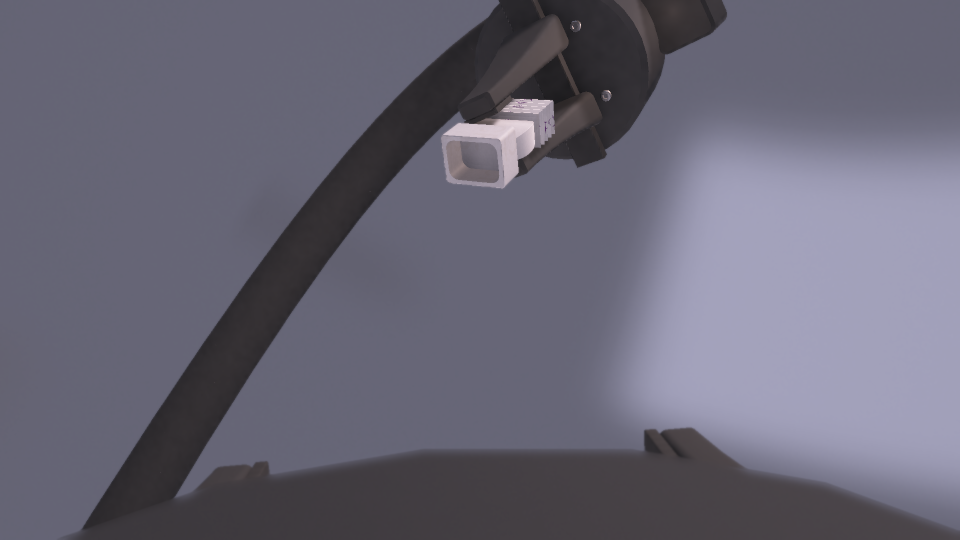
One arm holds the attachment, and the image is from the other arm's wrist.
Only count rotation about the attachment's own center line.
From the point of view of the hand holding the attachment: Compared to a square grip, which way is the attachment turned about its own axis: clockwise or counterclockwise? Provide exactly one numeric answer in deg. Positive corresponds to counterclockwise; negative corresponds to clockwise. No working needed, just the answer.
23
